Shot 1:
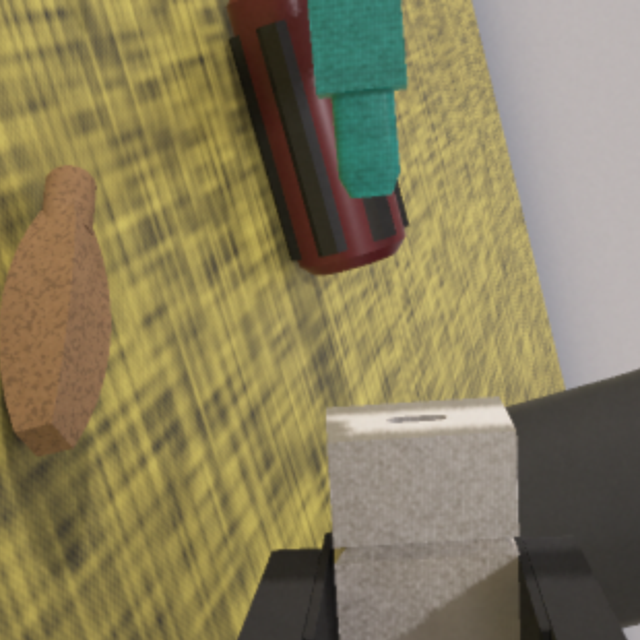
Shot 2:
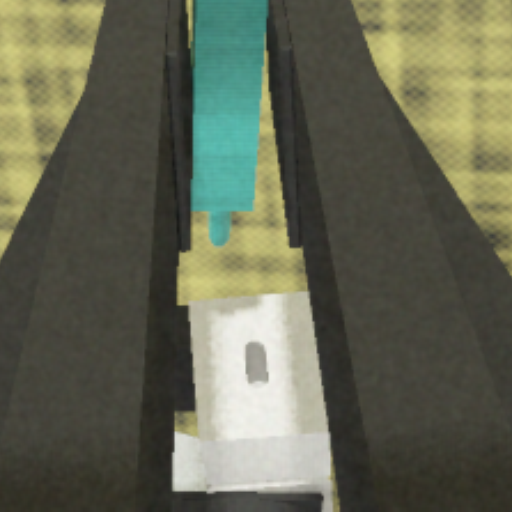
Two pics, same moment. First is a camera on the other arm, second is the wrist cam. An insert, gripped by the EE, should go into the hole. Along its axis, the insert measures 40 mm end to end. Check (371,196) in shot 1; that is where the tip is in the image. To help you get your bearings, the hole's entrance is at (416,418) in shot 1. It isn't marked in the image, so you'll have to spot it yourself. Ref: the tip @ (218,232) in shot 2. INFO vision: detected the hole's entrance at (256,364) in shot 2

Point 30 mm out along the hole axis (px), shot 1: (400,65)
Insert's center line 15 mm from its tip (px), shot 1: (355,8)
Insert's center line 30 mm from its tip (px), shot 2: (227,16)
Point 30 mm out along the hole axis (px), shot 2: (238,194)
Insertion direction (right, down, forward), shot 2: [0.14, 0.69, 0.71]
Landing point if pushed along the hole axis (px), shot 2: (231,339)
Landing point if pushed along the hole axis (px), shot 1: (383,427)

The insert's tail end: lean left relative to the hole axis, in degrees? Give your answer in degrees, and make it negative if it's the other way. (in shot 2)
-6

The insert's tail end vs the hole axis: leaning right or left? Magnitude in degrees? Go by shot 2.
Right, 6°

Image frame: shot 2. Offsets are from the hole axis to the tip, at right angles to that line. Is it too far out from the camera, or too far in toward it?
Too far out from the camera, 3.1 mm.

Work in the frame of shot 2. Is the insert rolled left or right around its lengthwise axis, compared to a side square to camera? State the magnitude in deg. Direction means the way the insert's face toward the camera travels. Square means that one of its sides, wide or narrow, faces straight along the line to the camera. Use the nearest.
Right, 4°

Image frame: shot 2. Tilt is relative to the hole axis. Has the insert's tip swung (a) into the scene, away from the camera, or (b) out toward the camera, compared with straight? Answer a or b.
b

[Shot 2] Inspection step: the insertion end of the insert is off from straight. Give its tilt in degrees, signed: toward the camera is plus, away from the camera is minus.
2°

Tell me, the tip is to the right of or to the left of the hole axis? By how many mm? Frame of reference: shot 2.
Left, 2.2 mm

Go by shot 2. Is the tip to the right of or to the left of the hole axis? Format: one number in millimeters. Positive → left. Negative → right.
2.2

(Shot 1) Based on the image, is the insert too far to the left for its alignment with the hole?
Yes

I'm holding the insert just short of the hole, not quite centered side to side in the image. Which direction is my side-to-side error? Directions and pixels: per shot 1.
Leftward.

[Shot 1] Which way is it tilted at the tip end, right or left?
right
